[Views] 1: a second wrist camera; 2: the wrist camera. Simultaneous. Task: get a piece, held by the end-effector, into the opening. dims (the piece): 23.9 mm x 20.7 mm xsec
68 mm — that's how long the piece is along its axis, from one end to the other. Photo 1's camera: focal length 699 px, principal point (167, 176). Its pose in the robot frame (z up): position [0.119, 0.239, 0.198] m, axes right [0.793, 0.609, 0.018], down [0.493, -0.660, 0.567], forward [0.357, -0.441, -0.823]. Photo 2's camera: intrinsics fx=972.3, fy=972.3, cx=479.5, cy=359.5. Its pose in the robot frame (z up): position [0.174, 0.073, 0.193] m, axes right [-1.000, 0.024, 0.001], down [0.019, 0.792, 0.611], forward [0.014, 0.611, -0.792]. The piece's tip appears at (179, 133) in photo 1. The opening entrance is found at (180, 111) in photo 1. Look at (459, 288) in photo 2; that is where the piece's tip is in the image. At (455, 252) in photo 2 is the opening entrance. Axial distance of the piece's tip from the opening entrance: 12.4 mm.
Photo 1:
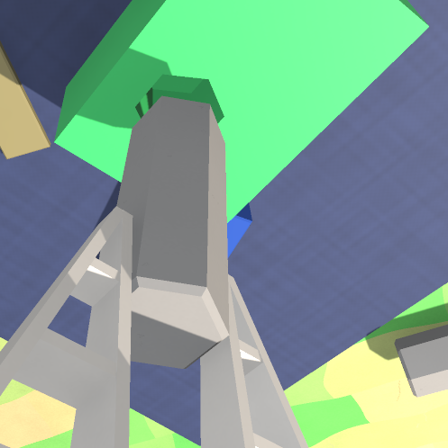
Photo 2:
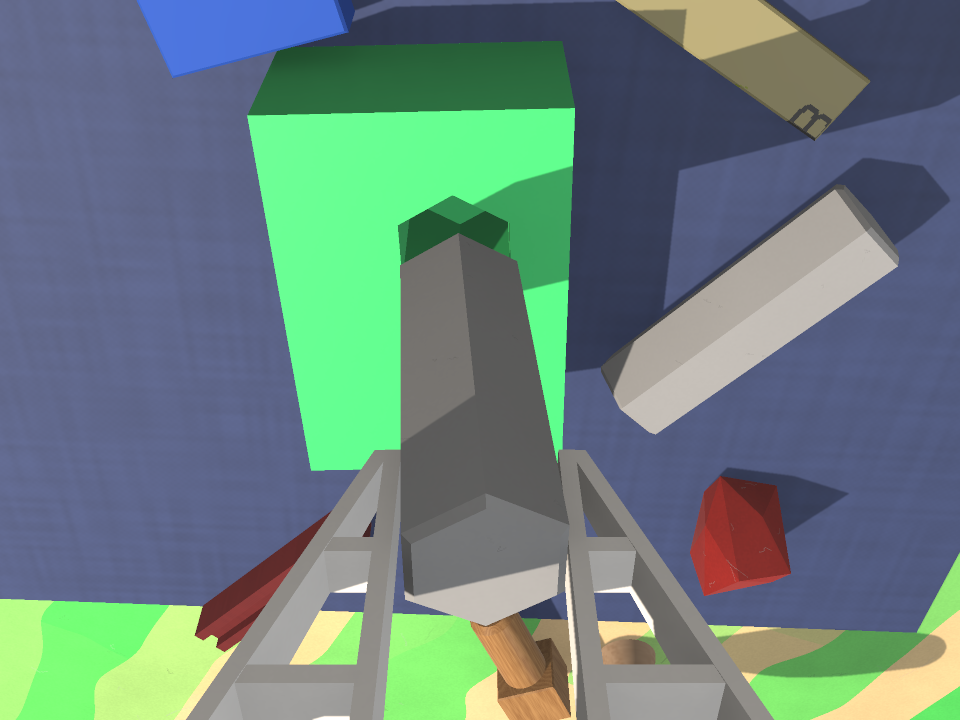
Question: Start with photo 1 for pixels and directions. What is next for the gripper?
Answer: Tilt the piece's tail end 4.3° to the right, pivoting on its tip. Move the piece 0.6 mm to the right and 0.8 mm further from the camera. Then slide it straight in.
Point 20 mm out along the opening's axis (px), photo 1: (182, 151)
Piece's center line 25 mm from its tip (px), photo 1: (174, 189)
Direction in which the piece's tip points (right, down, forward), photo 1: [0.06, -0.56, 0.83]
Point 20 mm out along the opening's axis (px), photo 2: (452, 311)
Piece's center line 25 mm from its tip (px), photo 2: (466, 369)
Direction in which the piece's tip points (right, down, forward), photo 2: [-0.07, -0.58, 0.81]
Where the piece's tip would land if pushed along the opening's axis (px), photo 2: (460, 252)
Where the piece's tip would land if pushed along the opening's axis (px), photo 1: (177, 109)

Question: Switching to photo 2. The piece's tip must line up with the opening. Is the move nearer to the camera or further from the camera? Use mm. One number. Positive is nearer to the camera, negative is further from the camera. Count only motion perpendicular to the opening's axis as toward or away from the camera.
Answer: 0.1

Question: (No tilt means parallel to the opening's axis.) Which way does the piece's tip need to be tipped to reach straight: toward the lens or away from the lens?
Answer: Toward the lens, by 2.4°.

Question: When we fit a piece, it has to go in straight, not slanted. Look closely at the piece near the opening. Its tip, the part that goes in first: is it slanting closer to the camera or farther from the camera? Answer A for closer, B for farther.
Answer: B
